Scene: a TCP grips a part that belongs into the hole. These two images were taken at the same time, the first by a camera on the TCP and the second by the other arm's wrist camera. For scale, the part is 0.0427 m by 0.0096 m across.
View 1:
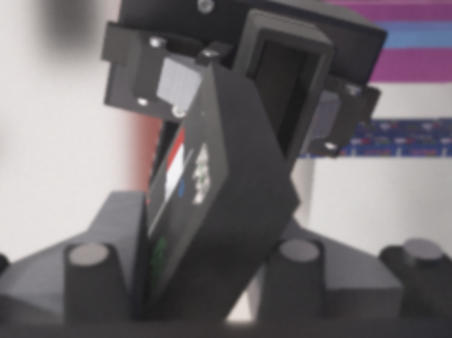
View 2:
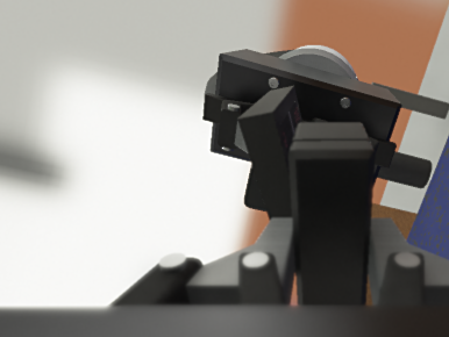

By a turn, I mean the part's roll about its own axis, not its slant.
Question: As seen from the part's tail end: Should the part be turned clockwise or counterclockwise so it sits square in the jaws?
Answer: counterclockwise
